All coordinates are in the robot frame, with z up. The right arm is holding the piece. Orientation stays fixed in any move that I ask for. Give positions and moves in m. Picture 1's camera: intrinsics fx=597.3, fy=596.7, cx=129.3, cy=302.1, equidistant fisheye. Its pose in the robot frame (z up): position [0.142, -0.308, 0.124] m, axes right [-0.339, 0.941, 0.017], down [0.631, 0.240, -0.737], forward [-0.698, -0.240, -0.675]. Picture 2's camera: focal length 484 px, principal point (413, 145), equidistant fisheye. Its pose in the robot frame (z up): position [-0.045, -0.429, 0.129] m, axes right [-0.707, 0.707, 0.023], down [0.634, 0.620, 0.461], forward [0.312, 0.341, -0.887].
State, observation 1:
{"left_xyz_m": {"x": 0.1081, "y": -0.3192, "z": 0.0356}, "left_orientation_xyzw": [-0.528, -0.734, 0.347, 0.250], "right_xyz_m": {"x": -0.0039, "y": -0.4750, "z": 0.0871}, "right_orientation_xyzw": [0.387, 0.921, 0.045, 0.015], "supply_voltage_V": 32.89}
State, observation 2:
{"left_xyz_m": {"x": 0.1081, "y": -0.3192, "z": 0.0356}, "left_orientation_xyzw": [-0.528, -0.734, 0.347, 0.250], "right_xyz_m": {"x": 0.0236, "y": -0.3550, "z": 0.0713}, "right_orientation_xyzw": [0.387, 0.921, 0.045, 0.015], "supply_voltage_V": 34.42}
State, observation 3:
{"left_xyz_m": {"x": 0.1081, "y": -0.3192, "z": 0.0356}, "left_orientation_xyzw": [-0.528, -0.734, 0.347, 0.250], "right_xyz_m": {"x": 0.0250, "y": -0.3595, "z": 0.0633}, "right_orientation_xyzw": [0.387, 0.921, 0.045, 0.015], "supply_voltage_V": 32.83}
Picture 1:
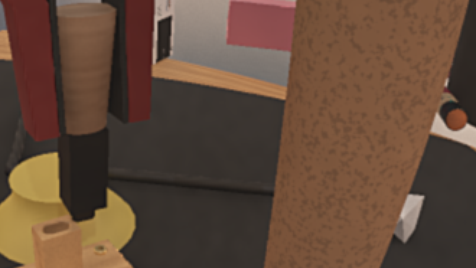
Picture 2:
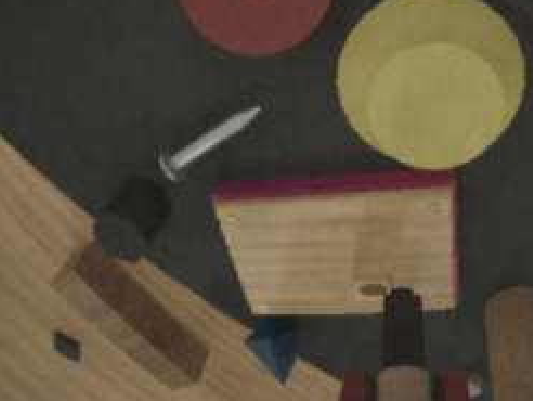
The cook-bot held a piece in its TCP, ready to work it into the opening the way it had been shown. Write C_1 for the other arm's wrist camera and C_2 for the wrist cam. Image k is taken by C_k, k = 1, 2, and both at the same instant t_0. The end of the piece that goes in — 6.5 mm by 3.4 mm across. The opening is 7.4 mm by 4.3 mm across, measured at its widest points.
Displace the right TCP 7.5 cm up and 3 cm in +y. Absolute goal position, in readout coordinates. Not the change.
{"x": 0.0250, "y": -0.3295, "z": 0.1383}

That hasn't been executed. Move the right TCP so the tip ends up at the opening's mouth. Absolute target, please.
{"x": 0.0307, "y": -0.3649, "z": 0.0626}

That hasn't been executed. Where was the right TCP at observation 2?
{"x": 0.0236, "y": -0.3550, "z": 0.0713}

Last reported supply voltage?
32.83 V
